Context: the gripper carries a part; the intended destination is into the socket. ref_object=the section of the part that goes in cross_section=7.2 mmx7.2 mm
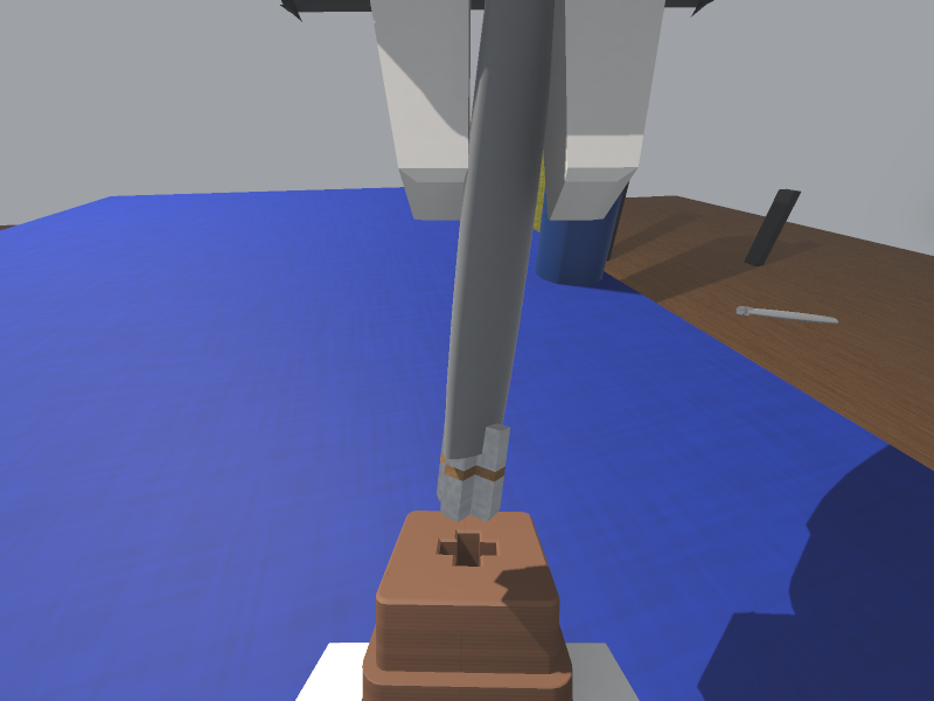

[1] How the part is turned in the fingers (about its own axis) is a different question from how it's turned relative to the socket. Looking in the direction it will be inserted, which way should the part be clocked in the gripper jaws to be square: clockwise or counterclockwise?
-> Counterclockwise
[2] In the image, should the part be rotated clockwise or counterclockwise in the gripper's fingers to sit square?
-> counterclockwise
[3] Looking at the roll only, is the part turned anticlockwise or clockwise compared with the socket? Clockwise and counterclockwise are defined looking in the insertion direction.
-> clockwise
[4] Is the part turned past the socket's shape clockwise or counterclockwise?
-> clockwise
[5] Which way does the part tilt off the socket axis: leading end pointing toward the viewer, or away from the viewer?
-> away
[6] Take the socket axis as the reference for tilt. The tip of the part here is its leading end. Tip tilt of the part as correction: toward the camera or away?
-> As correction, the tip should be tilted 2° toward the camera.
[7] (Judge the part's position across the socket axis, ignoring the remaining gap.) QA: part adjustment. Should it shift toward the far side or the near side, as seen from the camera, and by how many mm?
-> Far side, 9.8 mm
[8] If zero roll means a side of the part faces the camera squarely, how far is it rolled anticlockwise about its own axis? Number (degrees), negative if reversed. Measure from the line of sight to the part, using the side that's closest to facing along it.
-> -29
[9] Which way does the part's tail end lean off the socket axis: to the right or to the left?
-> right
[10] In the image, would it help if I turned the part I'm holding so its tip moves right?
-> Yes
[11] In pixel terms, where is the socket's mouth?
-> (468, 546)
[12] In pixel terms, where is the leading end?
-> (466, 507)
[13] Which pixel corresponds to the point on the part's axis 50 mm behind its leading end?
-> (521, 51)
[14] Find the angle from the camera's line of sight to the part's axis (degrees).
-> 63 deg
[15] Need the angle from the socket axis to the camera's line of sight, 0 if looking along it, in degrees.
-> 59 deg
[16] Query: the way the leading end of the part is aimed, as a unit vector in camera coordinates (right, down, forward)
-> [-0.12, 0.99, 0.05]
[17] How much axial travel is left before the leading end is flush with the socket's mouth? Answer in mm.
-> 10.3 mm
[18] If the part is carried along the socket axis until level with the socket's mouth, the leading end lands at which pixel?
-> (466, 596)
